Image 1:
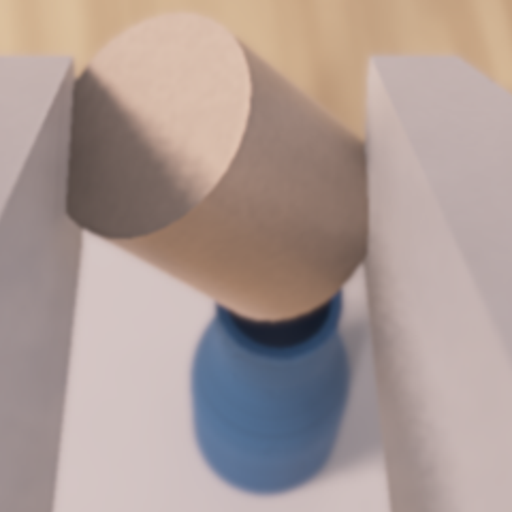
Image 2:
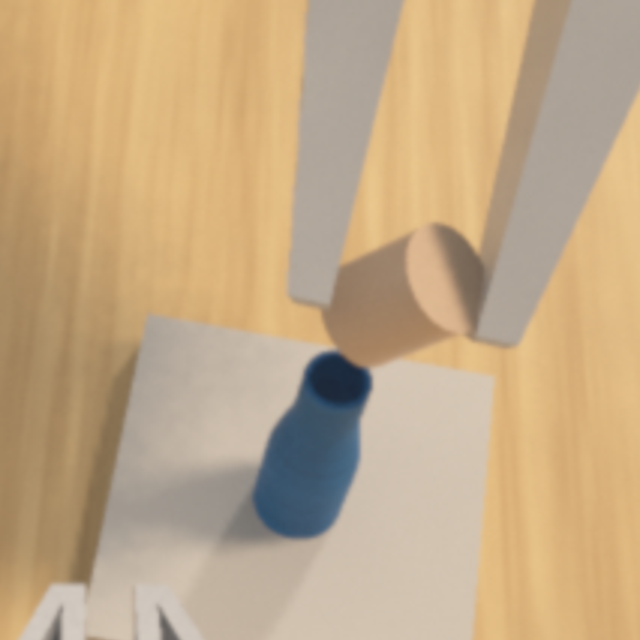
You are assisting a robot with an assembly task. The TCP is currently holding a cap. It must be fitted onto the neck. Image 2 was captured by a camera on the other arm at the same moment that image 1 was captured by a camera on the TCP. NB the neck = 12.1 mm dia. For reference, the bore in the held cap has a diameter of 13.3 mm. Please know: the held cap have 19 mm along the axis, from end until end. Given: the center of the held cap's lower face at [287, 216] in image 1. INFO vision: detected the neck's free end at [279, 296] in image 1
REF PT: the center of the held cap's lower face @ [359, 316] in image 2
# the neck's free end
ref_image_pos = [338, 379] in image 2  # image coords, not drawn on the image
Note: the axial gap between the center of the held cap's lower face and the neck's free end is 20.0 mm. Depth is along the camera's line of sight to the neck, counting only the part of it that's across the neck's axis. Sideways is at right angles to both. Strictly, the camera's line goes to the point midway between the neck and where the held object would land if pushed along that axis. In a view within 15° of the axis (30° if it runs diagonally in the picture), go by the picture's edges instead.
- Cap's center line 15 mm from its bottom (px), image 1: [181, 145]
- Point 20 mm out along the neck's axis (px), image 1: [287, 216]
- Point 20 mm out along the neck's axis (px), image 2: [359, 316]
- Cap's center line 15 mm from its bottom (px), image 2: [427, 286]
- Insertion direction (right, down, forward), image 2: [-0.03, 0.46, 0.89]
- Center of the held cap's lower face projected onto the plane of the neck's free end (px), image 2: [338, 379]
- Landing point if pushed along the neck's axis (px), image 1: [279, 296]
